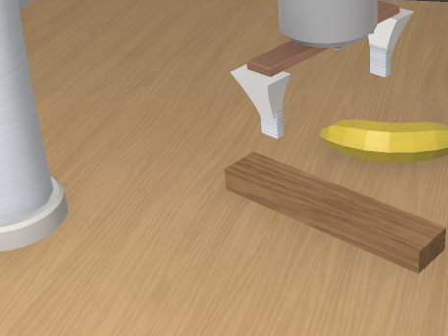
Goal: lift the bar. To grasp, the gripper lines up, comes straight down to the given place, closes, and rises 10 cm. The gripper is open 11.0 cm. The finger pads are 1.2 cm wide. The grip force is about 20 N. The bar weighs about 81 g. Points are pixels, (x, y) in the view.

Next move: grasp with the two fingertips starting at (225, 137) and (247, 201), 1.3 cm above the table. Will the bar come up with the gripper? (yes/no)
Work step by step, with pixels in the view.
Way in: clear.
The fingers overlap it by 0.7 cm from their tips.
They meet a corner or a slope.
That's too steep for friction to hold.
Answer: no
